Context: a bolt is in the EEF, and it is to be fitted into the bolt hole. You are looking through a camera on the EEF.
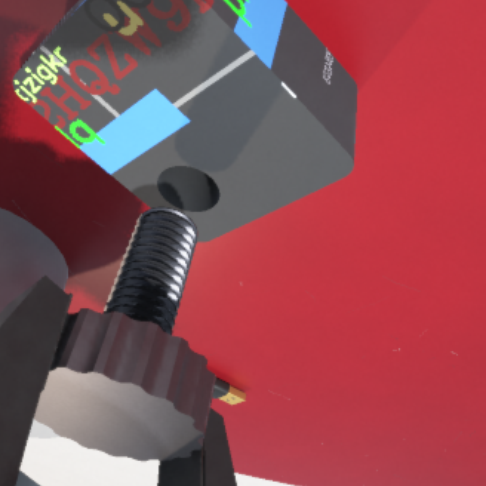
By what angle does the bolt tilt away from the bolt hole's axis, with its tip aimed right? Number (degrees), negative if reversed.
-1
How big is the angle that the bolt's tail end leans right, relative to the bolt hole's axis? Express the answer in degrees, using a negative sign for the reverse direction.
1
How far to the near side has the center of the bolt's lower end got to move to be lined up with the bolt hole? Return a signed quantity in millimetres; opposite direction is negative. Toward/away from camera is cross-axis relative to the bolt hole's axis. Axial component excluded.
0.4
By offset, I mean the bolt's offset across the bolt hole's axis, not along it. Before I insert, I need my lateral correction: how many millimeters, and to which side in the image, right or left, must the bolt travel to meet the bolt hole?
1.5 mm, right
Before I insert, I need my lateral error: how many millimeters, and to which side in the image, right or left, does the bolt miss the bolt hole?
1.5 mm, left
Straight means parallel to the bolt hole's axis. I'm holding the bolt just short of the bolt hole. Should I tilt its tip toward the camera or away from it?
Toward the camera.
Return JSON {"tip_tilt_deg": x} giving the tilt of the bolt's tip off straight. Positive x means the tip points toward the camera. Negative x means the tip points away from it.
{"tip_tilt_deg": -5}
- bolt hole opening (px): [188, 189]
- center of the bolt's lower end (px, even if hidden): [168, 228]
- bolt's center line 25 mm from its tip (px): [143, 305]
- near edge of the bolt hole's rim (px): [195, 168]
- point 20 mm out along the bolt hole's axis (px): [168, 246]
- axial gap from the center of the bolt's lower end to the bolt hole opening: 14.2 mm
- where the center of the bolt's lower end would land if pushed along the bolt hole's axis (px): [182, 188]
